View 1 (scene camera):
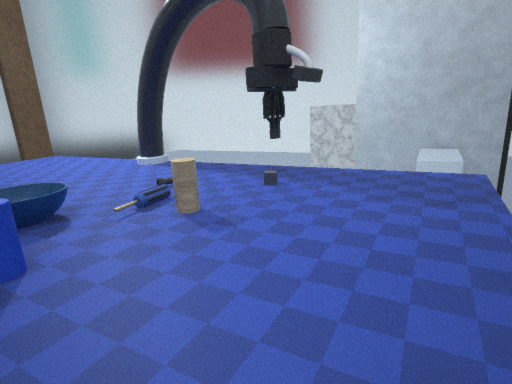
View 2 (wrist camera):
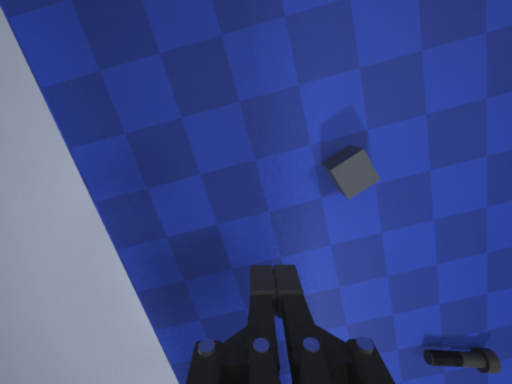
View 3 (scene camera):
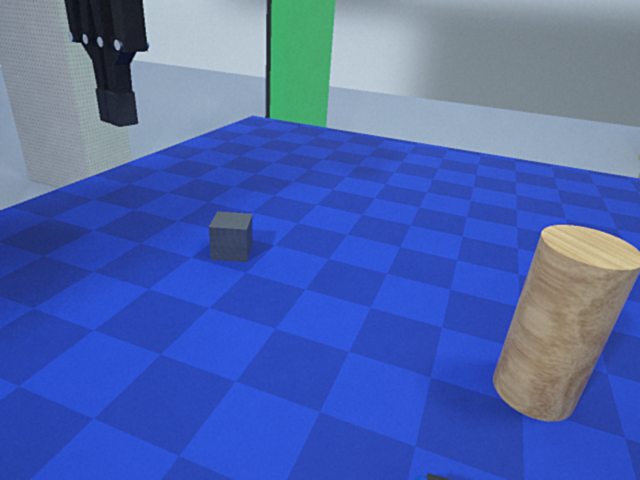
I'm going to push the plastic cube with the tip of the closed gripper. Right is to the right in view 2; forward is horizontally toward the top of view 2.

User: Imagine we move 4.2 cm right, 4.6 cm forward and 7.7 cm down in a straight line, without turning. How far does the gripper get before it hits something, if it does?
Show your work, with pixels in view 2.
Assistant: Path of the gripper's tip: (272, 276) to (326, 148)
Height above the table: 7.8 cm to 0.2 cm
After 7.2 cm, a finger hits the plastic cube at (331, 172).
Answer: About 7.2 cm
